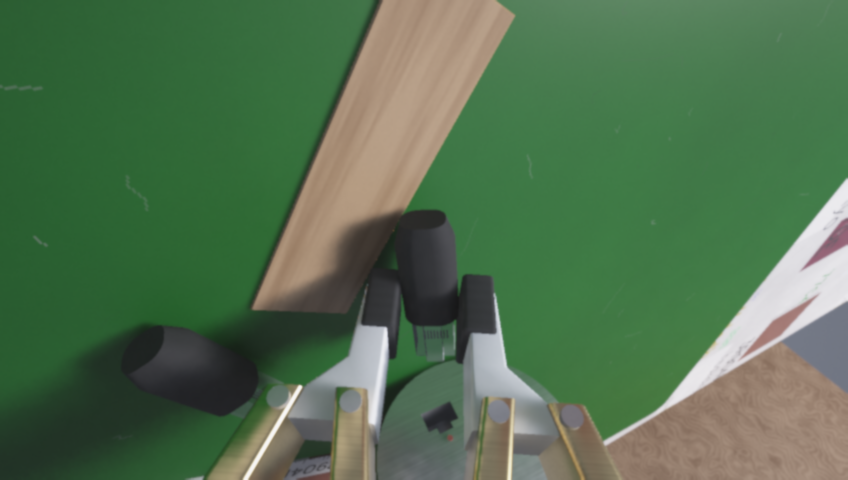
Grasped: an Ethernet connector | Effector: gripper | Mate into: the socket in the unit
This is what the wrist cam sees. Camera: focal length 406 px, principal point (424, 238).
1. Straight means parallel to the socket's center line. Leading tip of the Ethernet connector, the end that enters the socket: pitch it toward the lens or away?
Away
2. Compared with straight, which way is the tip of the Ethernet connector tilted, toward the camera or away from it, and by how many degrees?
Toward the camera, 11°
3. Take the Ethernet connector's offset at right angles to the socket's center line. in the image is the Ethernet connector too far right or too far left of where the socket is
too far left
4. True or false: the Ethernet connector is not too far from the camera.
False
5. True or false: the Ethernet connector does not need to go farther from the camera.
True
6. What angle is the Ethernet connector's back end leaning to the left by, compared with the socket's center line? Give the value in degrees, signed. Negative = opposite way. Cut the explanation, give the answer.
5
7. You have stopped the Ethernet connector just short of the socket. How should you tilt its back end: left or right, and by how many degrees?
Right, 5°
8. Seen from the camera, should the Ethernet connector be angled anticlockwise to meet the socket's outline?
Yes
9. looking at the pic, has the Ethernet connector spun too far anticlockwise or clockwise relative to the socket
clockwise
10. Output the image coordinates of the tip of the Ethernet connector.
(436, 347)
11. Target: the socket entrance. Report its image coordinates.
(439, 416)
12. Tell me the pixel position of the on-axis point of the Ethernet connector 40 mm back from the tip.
(424, 236)
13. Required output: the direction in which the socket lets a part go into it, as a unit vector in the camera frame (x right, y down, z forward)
[0.02, 0.73, 0.68]
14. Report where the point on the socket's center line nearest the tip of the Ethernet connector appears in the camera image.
(441, 354)
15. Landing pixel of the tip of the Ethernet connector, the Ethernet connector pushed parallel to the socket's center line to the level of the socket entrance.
(435, 410)
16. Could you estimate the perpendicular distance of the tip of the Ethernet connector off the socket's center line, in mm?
3 mm
